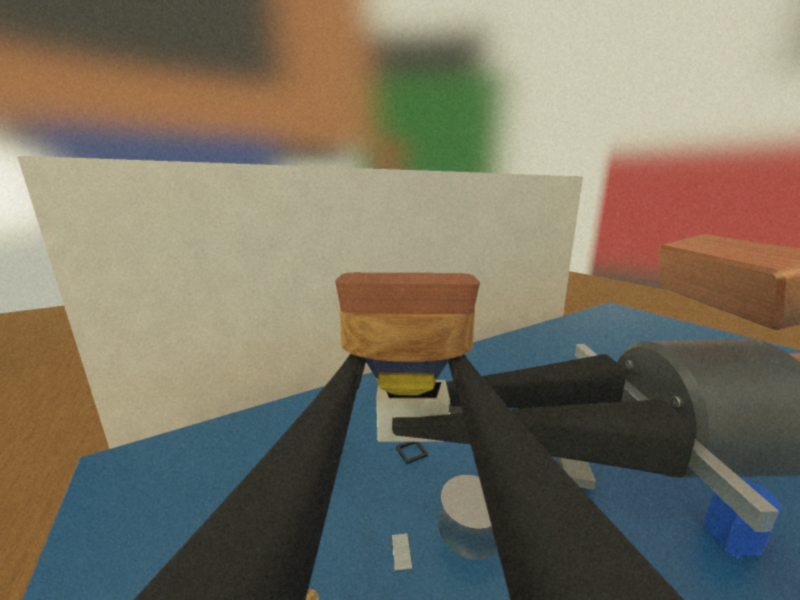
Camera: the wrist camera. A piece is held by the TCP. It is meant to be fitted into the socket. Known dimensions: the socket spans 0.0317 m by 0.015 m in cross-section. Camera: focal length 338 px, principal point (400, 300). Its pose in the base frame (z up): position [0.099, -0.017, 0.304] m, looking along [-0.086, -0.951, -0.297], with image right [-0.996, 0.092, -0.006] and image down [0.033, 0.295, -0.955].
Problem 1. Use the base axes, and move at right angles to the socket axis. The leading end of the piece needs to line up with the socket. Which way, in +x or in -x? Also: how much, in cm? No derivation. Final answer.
-x, 0.47 cm

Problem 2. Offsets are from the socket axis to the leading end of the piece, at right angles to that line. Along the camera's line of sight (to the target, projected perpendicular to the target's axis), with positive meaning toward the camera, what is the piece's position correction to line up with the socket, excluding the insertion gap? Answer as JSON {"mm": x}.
{"mm": -14.7}

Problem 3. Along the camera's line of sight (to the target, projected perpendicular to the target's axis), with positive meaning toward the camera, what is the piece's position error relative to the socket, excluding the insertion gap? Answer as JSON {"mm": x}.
{"mm": 14.7}

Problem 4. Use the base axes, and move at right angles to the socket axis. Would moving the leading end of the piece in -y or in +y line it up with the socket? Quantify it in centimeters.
-y, 1.43 cm

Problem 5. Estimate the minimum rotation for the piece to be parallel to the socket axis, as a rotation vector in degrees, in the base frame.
[-3, 1, 0]

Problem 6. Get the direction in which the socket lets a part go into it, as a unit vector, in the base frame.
[-0.01, -0.01, -1.00]

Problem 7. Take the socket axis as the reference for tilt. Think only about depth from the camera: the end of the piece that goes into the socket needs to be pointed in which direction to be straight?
Away from the camera

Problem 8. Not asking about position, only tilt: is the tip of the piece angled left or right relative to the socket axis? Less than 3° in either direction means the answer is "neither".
neither
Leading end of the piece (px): (406, 391)
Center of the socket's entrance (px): (412, 389)
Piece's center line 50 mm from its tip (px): (407, 284)
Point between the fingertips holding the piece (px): (406, 355)
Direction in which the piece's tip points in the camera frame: [0.00, 0.97, 0.26]

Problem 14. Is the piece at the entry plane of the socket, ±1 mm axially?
No
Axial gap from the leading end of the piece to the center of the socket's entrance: 0.89 cm
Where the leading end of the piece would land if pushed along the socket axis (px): (406, 407)
